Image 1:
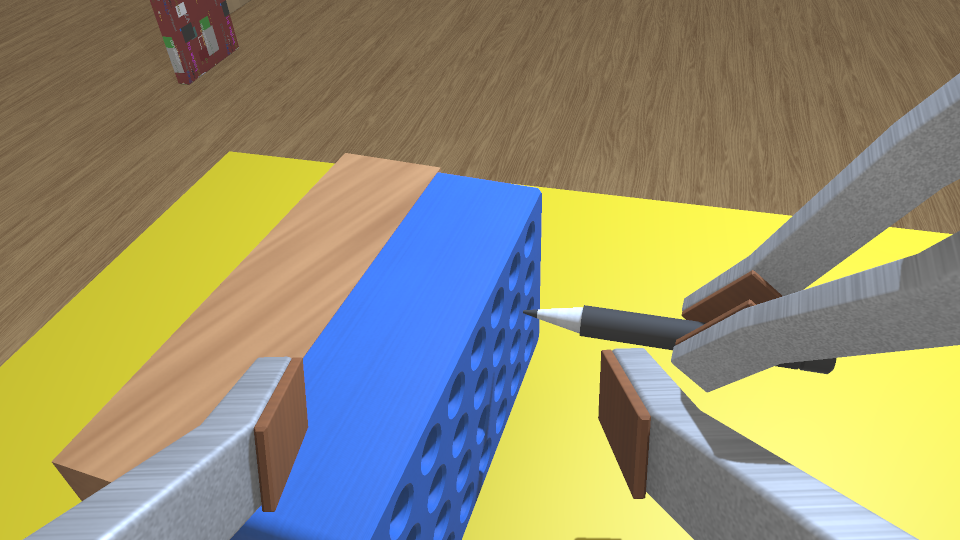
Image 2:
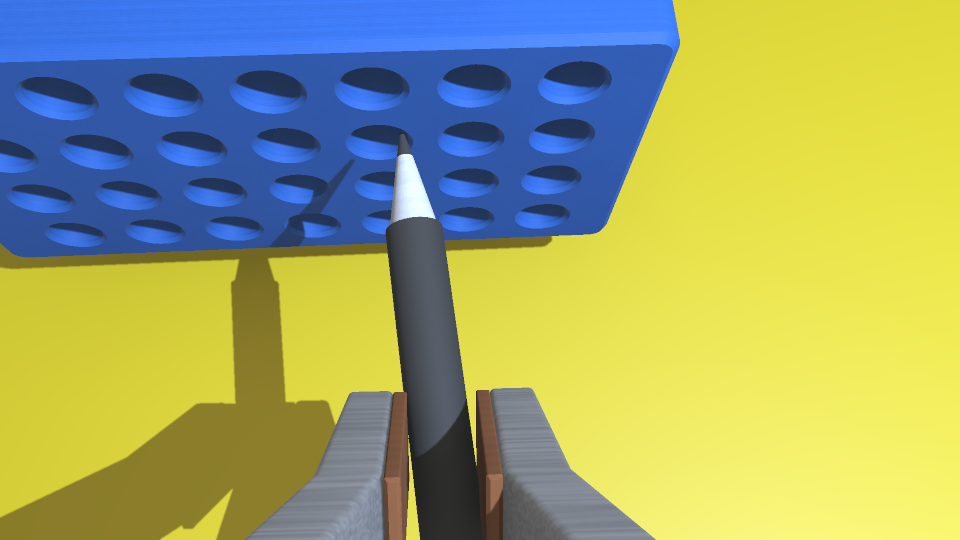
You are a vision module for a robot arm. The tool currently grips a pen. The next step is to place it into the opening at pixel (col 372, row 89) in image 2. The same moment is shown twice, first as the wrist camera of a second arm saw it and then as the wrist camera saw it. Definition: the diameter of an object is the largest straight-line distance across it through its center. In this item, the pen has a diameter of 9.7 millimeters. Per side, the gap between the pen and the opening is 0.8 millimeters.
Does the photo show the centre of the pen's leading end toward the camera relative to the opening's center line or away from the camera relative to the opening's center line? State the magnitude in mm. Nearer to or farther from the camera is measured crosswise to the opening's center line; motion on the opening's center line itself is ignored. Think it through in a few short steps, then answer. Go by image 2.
Image 2: leading end at (402, 135), opening at (372, 89)
Image 1: leading end at (523, 311), opening at (497, 307)
Let g be the gap along the axis, d the offset away from image 2's camera, and s the offset to the right in image 2
s ≈ 5.0 mm
In image 2 it looks 7.9 mm out along the axis: 0.82 g + 0.57 d - 0.01 s = 7.9
In image 1 it looks -0.4 mm across the axis (down is positive): 0.74 d - 0.68 s = -0.4
Solving: g = 6.9 mm, d = 4.1 mm
So: Away, 4.1 mm
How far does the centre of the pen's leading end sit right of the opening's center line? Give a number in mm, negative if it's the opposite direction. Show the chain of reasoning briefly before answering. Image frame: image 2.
Leading end at (402, 135), opening at (372, 89)
Gap along the axis ≈ 6.8 mm
Pushed straight in, it lands at (400, 102)
Its miss has a component of 28.4 px right
Scale that way ≈ 5.66 px/mm
Offset = 28.4 / 5.66 = 5.0 mm
So: 5.0
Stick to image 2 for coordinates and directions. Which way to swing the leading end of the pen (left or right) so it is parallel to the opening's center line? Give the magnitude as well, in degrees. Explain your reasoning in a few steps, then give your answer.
Leading end at (402, 135)
50 mm back along its center line: (437, 411)
If it were straight, that would be at (411, 413)
The difference has a component of 26.1 px right
At about 6.45 px/mm, that's 26.1 / 6.45 = 4.0 mm
Its back end leans asin(4.0 / 50) = 5° that way, so its leading end points left
So: Right, 5 deg
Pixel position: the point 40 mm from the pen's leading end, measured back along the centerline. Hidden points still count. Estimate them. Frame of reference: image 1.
(652, 331)
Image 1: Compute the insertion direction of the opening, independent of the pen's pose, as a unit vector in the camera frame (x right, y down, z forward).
[-0.94, -0.18, 0.28]
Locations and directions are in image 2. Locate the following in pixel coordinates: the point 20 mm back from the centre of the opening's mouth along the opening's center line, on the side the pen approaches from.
(374, 191)
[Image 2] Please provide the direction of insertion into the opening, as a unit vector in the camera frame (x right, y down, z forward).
[-0.06, -0.92, 0.38]
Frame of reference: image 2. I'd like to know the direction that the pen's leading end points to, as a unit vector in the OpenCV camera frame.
[-0.14, -0.92, 0.37]
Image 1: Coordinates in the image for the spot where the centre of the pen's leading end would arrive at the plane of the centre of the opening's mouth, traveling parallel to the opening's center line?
(502, 307)
